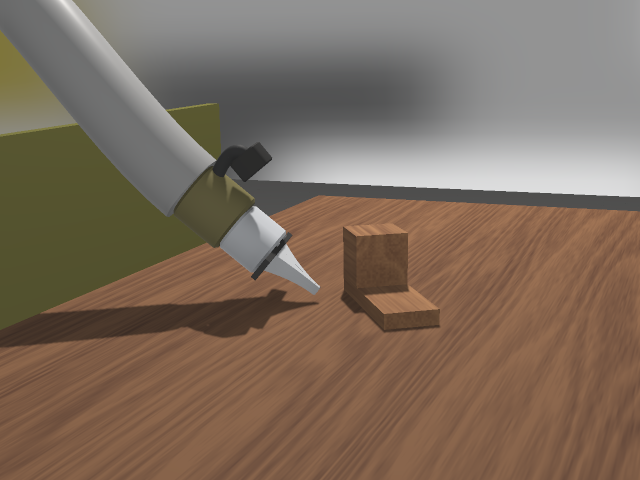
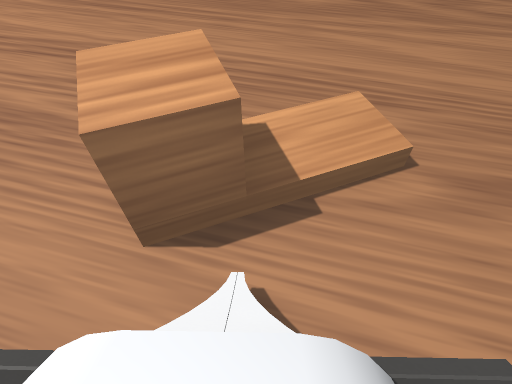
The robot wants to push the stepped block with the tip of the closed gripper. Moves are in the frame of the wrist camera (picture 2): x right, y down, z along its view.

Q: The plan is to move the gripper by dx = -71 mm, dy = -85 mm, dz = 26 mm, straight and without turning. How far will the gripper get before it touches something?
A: About 39 mm
